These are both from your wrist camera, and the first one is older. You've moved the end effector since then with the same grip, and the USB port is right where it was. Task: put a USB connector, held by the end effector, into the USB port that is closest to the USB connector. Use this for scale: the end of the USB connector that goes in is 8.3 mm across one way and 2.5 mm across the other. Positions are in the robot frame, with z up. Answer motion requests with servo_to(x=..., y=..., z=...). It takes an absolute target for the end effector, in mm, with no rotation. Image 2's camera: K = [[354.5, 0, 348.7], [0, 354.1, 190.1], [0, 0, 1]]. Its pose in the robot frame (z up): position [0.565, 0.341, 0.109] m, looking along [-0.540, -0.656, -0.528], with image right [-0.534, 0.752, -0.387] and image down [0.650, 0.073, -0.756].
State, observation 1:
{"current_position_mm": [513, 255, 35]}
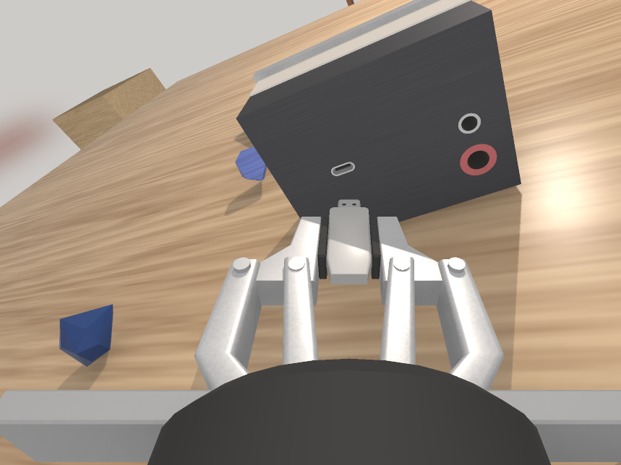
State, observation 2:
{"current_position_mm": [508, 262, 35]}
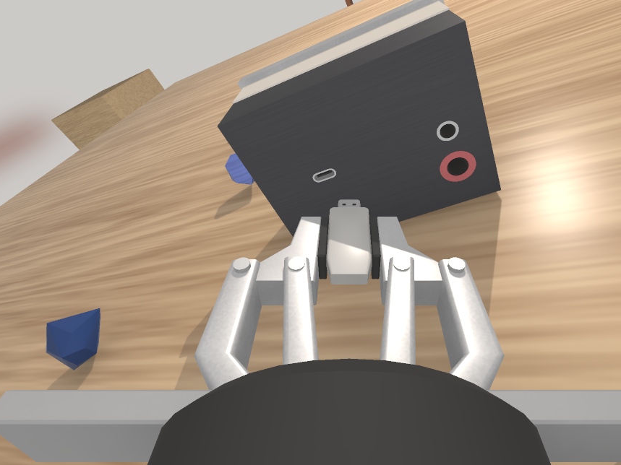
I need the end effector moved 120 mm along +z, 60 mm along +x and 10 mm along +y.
servo_to(x=568, y=272, z=155)

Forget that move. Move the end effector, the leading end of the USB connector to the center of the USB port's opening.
servo_to(x=499, y=244, z=39)
